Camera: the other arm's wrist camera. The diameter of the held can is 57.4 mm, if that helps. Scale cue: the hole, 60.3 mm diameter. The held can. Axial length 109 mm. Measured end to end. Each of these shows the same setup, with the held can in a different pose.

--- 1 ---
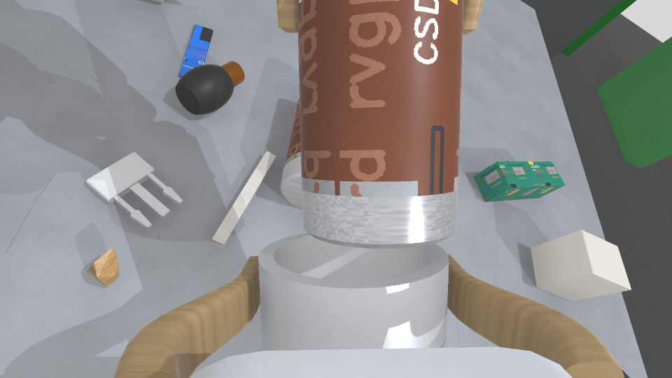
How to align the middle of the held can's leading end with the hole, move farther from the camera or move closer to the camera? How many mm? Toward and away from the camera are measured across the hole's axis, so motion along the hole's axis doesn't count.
1.1 mm closer

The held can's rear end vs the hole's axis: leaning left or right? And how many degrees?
0°

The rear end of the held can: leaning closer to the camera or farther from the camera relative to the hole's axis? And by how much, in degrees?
0°

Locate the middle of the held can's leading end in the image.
(377, 228)

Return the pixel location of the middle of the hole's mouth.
(352, 250)

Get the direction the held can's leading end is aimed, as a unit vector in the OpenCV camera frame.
[0.01, 0.99, 0.11]

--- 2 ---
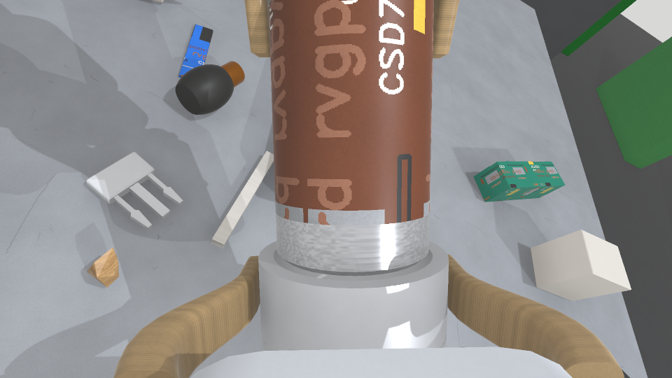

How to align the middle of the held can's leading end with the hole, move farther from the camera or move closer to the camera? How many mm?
0.0 mm

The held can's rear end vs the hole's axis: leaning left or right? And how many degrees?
0°

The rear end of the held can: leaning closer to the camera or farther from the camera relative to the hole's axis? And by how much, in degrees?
0°

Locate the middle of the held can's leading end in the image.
(352, 250)

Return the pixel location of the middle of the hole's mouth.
(352, 250)

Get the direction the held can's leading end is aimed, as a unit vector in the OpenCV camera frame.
[0.01, 0.99, 0.11]

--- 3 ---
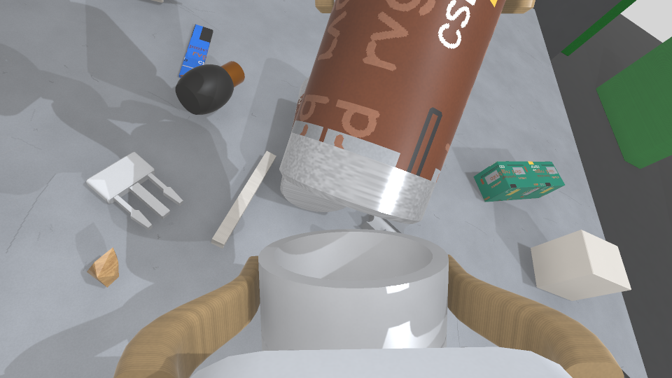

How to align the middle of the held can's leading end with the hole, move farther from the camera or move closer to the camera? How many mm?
2.5 mm closer

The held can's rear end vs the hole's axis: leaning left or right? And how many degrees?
20° right

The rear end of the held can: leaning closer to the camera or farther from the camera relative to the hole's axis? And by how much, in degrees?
2° farther

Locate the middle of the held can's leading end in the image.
(348, 197)

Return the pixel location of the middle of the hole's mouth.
(352, 250)

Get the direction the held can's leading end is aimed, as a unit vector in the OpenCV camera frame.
[-0.33, 0.94, 0.09]

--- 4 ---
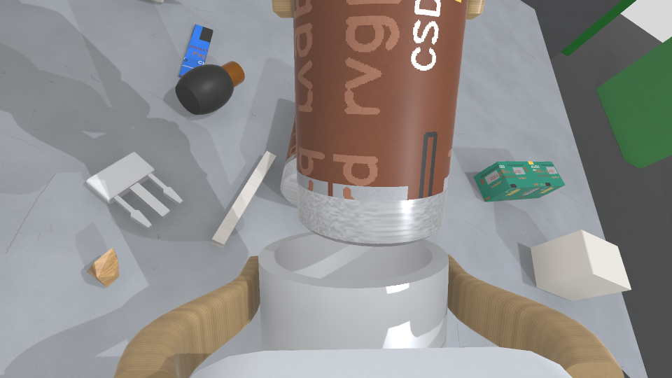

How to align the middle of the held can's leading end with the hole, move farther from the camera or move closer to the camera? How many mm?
7.2 mm closer

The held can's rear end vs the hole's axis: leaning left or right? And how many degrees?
2° right

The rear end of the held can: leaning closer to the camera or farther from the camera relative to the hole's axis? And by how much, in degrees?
9° closer

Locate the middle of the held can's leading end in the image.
(369, 217)

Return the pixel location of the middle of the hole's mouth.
(352, 250)

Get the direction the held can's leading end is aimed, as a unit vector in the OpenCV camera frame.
[-0.01, 0.96, 0.27]

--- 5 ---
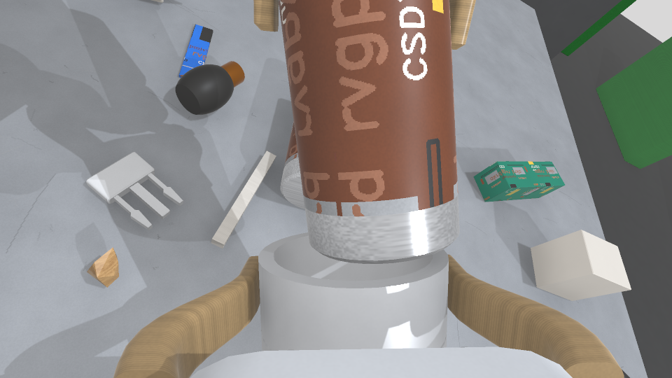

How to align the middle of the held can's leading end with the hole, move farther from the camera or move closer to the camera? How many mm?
3.7 mm closer

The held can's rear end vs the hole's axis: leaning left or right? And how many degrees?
5° left

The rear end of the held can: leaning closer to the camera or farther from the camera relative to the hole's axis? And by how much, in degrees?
4° closer

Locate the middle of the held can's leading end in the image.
(382, 236)

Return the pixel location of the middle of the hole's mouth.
(352, 250)

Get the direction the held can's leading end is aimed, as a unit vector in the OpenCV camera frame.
[0.11, 0.98, 0.17]

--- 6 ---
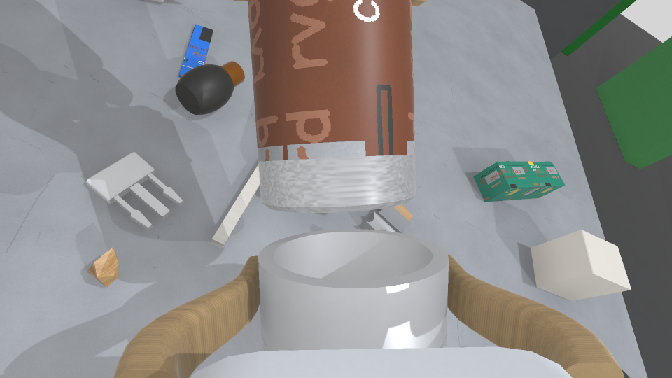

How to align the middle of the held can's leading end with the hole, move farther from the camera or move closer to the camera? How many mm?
0.6 mm farther

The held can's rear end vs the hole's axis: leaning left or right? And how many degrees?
2° left

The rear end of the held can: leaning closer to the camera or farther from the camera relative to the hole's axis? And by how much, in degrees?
1° farther

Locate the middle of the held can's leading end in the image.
(338, 201)

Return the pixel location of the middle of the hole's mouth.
(352, 250)

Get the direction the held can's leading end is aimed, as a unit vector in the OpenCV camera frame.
[0.05, 0.99, 0.09]

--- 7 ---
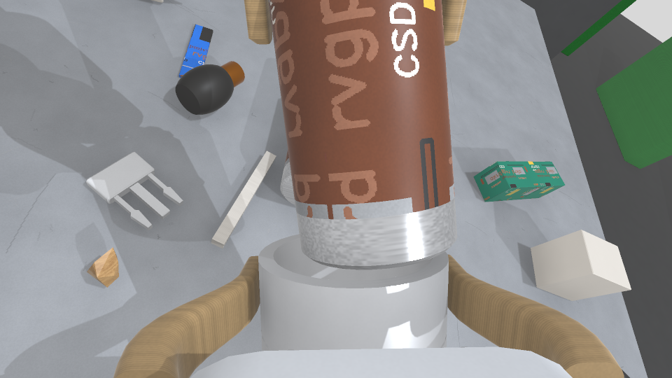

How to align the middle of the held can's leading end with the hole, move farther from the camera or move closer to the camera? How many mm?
1.7 mm farther

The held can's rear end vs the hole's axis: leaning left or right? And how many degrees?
6° left

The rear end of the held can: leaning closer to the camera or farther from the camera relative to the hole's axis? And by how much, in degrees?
1° closer

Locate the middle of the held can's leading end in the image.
(377, 242)

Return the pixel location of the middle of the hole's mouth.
(352, 250)

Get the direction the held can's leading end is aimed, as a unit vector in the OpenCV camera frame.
[0.11, 0.99, 0.13]

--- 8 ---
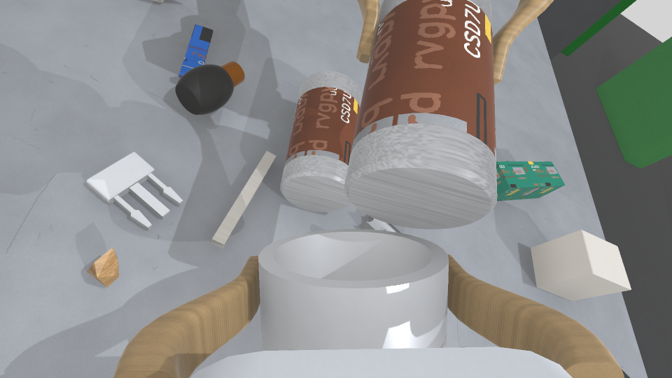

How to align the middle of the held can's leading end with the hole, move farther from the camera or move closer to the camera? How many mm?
6.3 mm closer

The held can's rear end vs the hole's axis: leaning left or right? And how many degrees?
7° right

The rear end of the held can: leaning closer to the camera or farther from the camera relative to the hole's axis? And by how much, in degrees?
34° farther

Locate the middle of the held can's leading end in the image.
(415, 203)

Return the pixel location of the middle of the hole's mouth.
(352, 250)

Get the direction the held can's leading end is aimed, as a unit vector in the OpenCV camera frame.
[-0.19, 0.88, -0.43]
